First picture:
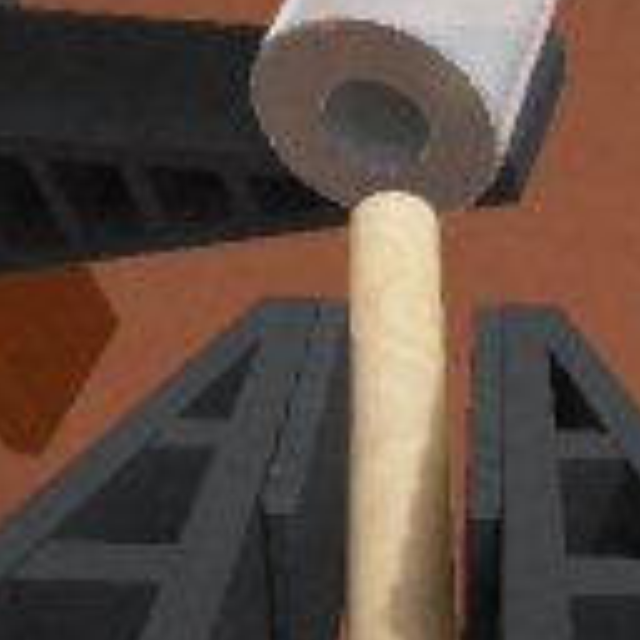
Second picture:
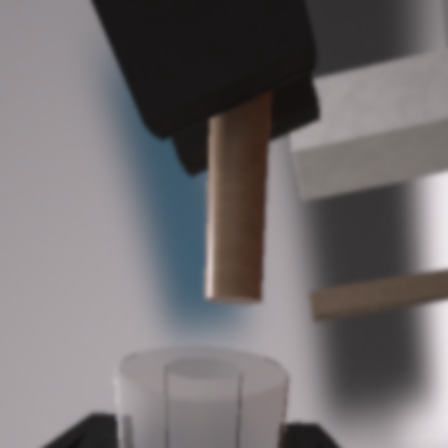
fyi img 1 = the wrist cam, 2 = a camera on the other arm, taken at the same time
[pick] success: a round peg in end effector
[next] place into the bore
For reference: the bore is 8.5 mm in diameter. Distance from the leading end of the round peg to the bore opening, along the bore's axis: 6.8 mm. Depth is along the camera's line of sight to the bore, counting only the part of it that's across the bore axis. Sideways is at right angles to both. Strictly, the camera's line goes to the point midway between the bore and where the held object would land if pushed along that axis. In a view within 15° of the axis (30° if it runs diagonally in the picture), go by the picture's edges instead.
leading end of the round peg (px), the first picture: (393, 226)
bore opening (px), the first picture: (374, 127)
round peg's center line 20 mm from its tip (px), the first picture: (397, 450)
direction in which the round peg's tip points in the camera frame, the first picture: [-0.07, -0.80, 0.60]
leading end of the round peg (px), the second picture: (234, 300)
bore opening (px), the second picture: (203, 367)
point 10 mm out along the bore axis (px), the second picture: (205, 271)
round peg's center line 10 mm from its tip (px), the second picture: (237, 201)
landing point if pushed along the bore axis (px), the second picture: (231, 362)
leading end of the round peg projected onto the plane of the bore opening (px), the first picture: (419, 161)
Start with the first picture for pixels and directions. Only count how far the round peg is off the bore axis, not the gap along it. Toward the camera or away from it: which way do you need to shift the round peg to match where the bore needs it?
Toward
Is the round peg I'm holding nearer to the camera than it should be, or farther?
It's farther than it should be.
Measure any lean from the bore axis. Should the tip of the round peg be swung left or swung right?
It should be swung right.
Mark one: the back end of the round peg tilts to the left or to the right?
right
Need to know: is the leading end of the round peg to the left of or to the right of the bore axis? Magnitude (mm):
3.9 mm right
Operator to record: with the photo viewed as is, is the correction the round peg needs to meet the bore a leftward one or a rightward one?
Leftward
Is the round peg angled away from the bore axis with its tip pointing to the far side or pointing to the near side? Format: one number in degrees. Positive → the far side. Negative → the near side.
9
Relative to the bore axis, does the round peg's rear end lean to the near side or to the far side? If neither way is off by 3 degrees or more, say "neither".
near side
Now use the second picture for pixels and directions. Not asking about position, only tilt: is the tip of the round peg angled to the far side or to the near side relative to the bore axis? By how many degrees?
17 degrees to the near side
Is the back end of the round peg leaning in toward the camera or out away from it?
away
